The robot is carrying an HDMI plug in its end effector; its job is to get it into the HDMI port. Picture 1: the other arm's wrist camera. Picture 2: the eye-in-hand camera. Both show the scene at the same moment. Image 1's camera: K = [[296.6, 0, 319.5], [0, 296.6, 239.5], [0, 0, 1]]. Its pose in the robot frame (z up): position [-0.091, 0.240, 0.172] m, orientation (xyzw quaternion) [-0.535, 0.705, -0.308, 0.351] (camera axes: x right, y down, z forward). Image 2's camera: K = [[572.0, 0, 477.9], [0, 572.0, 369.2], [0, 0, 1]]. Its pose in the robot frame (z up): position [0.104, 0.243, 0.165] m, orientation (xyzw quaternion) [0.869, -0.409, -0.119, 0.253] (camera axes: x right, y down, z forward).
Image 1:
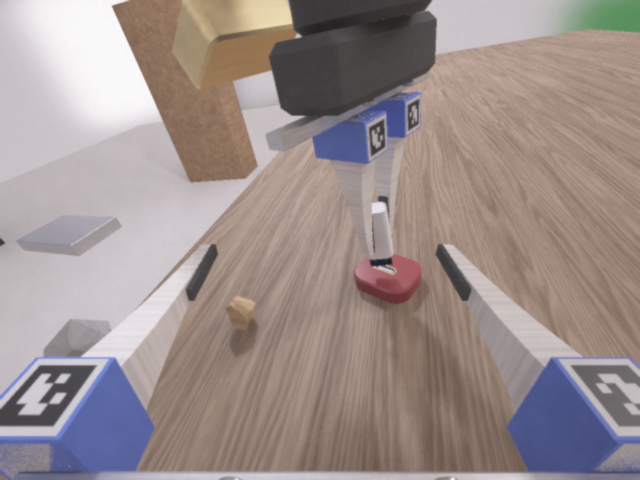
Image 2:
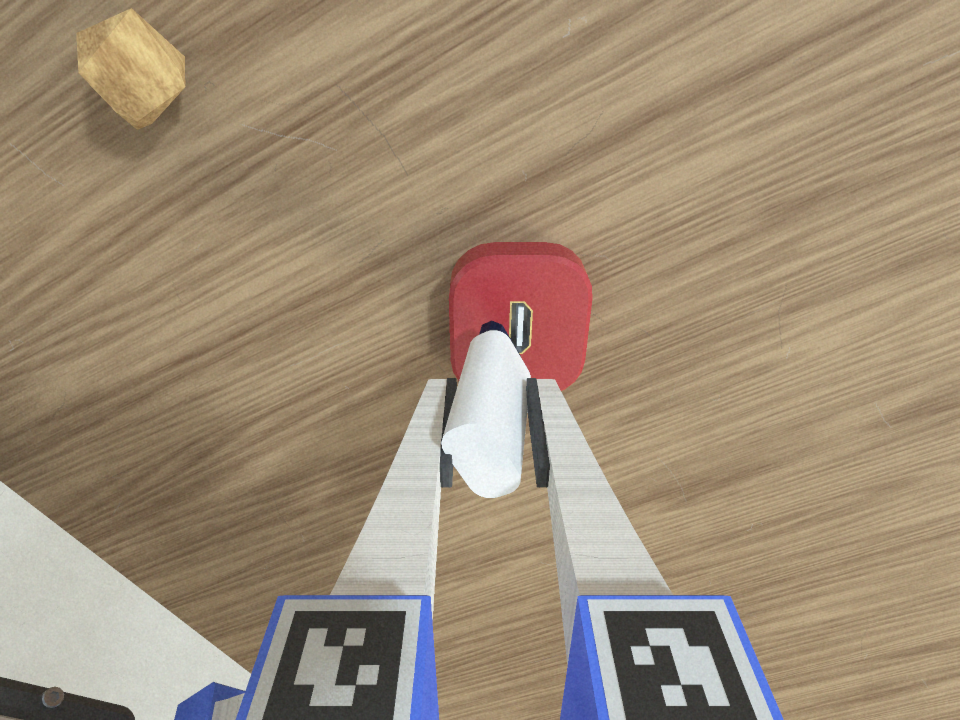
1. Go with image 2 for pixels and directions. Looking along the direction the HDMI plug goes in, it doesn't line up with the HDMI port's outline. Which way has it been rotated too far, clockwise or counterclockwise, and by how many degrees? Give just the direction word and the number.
counterclockwise 30
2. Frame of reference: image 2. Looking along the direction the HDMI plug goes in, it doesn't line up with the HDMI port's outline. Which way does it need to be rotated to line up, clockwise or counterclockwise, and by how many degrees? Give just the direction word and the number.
clockwise 30
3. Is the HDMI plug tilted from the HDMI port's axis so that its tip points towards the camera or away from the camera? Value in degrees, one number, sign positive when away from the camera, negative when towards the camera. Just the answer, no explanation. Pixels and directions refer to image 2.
2
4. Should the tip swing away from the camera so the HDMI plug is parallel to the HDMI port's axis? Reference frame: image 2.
No
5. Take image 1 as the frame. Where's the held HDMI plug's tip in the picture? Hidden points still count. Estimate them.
[381, 263]
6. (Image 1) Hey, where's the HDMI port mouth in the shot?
[385, 268]
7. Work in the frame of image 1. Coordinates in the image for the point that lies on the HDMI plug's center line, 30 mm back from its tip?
[374, 228]
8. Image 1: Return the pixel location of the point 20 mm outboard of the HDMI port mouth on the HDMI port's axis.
[384, 244]
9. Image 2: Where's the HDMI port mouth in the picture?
[520, 328]
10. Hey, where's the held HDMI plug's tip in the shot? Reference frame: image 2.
[503, 343]
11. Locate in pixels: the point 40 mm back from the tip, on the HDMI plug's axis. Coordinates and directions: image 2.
[484, 445]
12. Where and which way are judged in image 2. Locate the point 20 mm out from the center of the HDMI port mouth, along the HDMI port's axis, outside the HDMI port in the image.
[525, 370]
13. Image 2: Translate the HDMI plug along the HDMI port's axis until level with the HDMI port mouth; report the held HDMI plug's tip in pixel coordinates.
[502, 328]
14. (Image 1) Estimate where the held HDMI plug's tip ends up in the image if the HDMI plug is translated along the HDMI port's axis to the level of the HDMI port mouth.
[382, 272]
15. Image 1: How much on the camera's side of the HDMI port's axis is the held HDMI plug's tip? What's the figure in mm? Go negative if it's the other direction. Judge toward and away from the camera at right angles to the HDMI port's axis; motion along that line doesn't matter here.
4
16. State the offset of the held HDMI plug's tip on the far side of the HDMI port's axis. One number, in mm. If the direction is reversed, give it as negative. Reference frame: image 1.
-4
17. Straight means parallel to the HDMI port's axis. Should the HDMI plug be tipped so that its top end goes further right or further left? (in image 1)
right
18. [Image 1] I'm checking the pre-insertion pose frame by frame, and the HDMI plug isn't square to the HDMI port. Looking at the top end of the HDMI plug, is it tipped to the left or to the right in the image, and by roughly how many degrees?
To the left, about 5°
